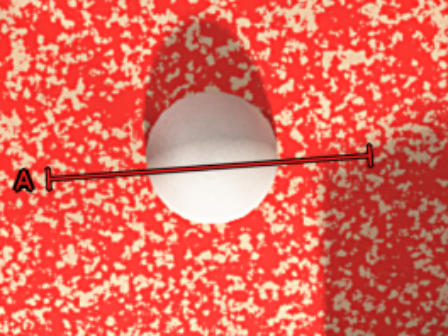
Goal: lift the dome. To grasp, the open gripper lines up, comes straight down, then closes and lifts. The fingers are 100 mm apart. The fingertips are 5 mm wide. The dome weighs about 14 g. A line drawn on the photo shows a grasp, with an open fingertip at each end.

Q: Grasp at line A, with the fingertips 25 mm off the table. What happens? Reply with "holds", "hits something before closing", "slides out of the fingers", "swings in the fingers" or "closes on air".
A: closes on air
